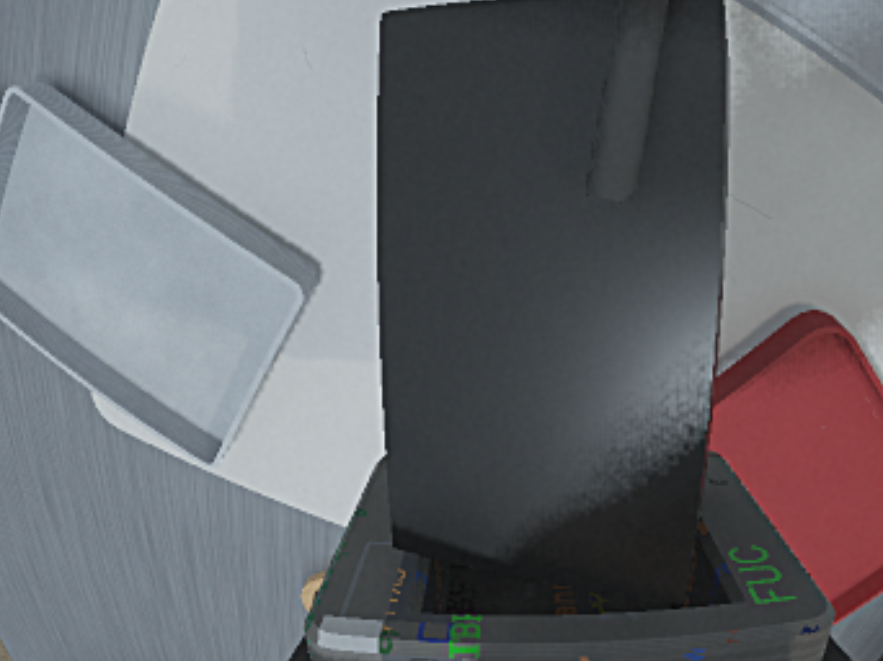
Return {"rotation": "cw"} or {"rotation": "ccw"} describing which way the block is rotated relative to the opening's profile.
{"rotation": "cw"}

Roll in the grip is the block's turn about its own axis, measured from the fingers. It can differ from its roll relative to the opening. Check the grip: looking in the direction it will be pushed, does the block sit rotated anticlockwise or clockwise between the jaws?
It sits rotated clockwise between the jaws.

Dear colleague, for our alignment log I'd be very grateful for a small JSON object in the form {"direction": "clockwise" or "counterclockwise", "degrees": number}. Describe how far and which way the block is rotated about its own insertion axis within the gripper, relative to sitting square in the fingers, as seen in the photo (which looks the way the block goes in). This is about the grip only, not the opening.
{"direction": "clockwise", "degrees": 20}

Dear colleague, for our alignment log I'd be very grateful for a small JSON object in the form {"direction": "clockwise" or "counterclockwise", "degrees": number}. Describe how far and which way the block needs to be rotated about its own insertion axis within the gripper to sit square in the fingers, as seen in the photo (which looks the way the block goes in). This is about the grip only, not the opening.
{"direction": "counterclockwise", "degrees": 20}

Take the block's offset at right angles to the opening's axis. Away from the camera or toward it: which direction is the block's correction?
Toward the camera.

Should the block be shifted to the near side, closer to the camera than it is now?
Yes
